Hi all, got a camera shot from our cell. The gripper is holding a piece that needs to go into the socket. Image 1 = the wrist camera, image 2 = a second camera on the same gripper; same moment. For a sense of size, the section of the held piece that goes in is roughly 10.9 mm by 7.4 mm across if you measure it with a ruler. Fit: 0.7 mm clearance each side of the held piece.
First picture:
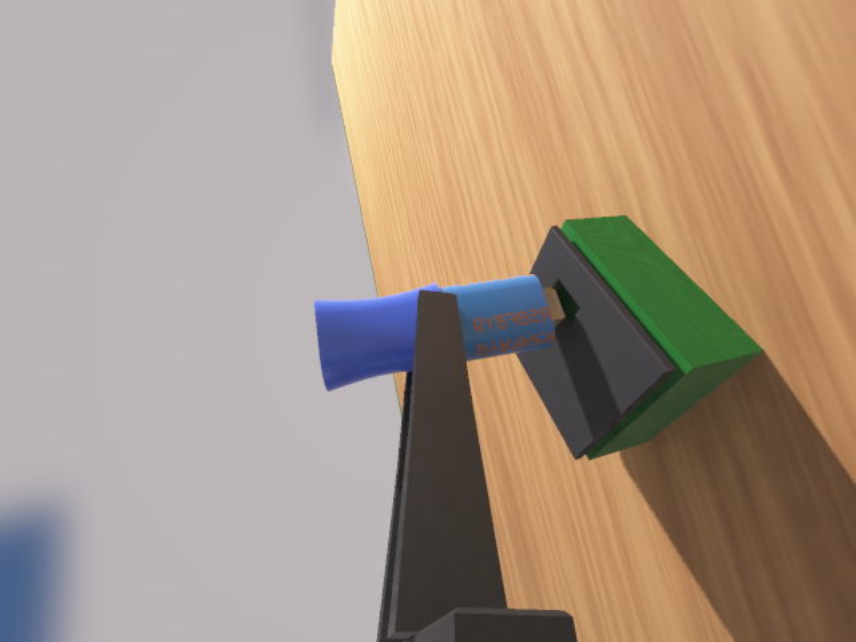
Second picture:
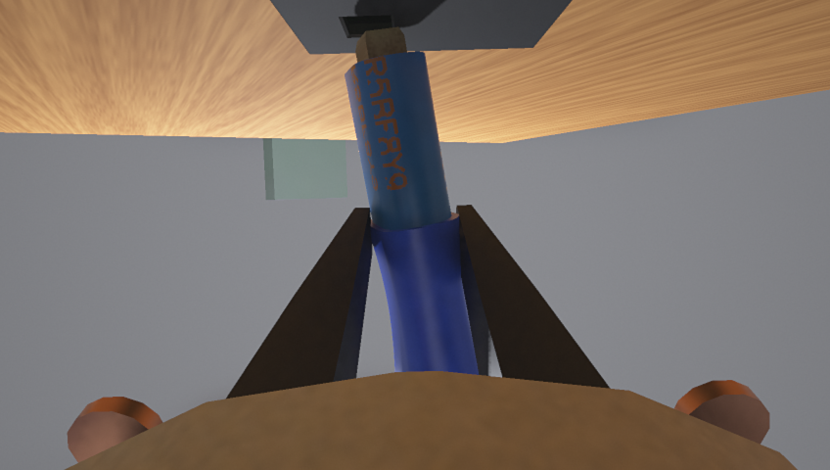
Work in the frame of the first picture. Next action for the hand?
Swing the piece's back end 10 degrees nearer to the camera, pivoting on its tip. Twist it 15 degrees anticlockwise, as seen from its back end. Shift the piece 0.9 mm toward the top of the picture and 1.3 mm nearer to the camera. Then guide it straight in.
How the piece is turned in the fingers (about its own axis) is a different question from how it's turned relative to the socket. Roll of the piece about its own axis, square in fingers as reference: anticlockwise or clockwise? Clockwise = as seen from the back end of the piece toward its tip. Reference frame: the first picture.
clockwise
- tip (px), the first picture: [556, 307]
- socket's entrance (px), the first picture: [562, 303]
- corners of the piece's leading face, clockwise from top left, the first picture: [555, 289], [565, 316], [557, 325], [548, 299]
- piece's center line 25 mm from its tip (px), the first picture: [478, 320]
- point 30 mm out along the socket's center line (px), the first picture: [474, 317]
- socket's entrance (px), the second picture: [368, 27]
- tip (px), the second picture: [377, 34]
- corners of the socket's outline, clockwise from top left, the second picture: [341, 17], [390, 16], [393, 35], [349, 37]
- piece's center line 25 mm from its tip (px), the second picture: [400, 163]
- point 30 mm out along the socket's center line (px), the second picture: [374, 184]
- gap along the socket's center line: 1.4 mm
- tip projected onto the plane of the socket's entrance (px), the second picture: [377, 27]
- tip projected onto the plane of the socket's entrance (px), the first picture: [559, 307]
